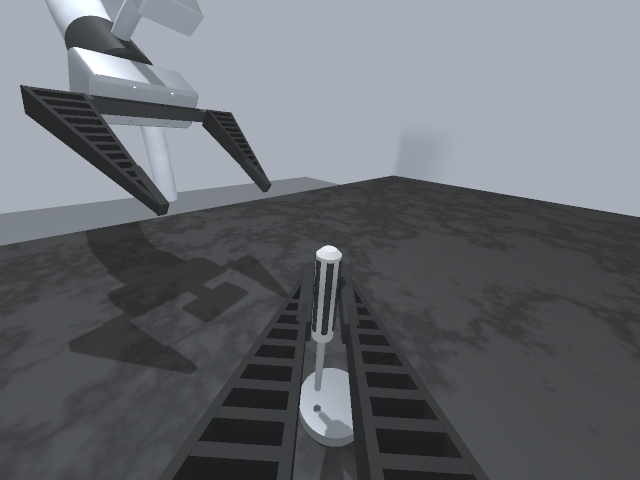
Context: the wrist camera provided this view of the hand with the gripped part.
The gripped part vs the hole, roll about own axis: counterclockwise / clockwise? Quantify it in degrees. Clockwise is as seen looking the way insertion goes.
Can't tell exactly from this view: probably between 10° clockwise and 25° counterclockwise. I'd look again from closer, or from another side.
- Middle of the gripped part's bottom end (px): [317, 388]
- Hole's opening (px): [317, 408]
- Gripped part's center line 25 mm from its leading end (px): [319, 364]
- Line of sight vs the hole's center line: 31°
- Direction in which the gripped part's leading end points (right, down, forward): [-0.06, 0.92, 0.40]
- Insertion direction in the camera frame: [-0.06, 0.92, 0.40]
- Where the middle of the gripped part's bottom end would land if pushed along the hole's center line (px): [315, 408]
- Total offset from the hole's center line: 1.1 mm
